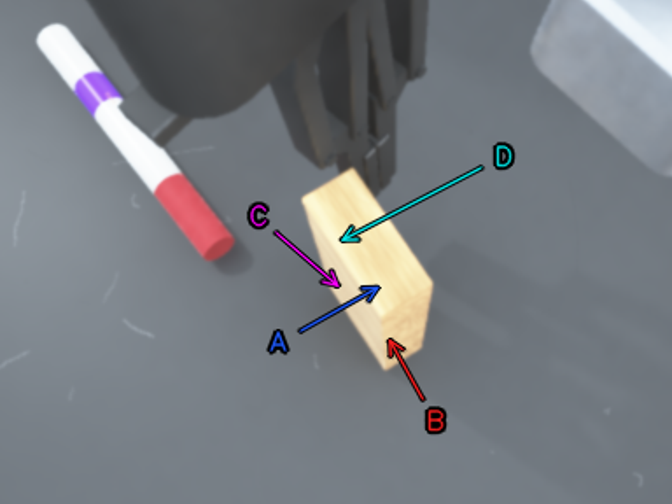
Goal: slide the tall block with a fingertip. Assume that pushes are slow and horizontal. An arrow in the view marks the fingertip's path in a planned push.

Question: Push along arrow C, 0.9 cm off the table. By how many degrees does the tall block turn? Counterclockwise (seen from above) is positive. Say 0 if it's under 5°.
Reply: 0
